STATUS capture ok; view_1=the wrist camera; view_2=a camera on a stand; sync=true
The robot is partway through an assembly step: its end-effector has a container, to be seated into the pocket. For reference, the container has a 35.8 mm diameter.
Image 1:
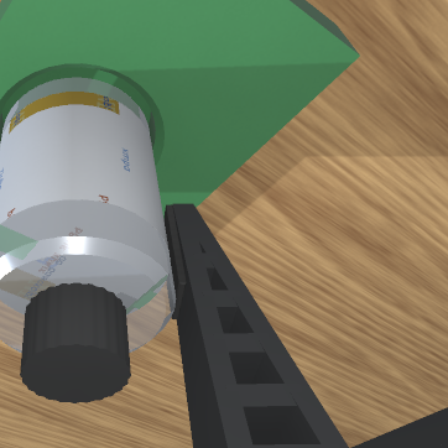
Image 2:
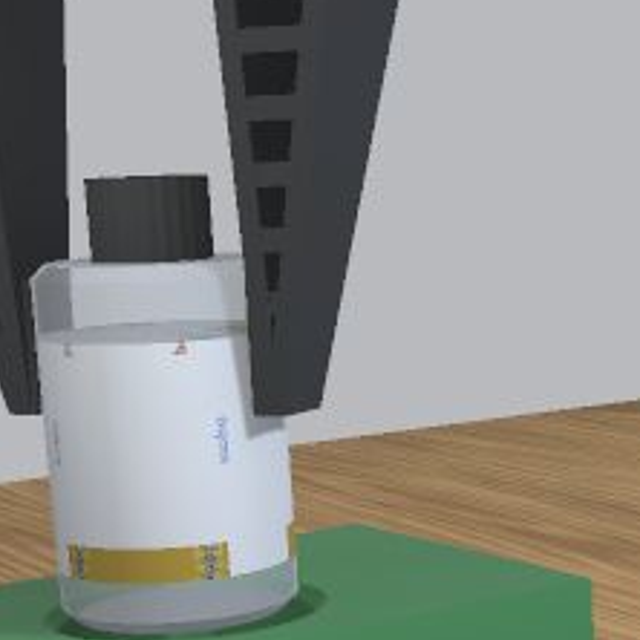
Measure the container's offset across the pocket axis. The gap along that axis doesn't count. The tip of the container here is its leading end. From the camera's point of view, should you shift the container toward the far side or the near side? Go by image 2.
The far side
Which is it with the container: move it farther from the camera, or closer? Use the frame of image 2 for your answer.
Move it farther from the camera, 1 mm.
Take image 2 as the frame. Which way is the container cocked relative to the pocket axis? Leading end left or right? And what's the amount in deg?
0°
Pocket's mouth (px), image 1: (76, 143)
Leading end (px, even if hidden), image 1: (76, 138)
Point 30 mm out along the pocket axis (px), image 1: (77, 228)
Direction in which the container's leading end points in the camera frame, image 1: [0.00, -0.69, 0.73]
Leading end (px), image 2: (182, 608)
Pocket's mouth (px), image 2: (186, 607)
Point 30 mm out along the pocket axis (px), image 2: (170, 415)
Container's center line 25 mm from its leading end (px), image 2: (168, 448)
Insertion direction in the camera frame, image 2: [0.04, 0.97, 0.24]
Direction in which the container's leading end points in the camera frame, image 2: [0.03, 0.97, 0.24]
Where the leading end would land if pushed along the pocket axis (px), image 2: (182, 610)
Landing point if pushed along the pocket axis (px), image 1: (76, 137)
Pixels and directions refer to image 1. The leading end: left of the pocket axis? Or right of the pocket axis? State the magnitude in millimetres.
0 mm
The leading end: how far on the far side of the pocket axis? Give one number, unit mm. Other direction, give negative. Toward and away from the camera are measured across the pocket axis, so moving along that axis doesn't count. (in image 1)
-2
